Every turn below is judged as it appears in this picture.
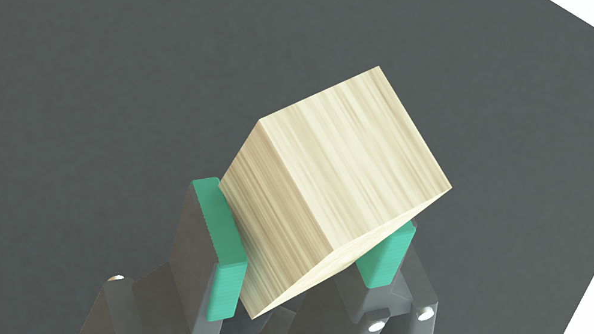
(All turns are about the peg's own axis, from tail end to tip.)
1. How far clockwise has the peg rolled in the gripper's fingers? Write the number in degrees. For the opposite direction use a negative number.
-16

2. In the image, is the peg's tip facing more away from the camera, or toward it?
toward
